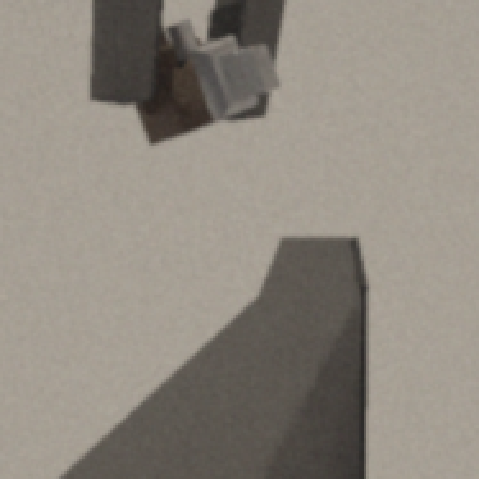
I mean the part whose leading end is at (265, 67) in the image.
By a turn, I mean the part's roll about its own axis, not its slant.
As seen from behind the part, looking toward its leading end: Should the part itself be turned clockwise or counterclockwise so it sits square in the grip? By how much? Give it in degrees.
counterclockwise, 28°

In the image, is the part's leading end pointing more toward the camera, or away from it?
toward
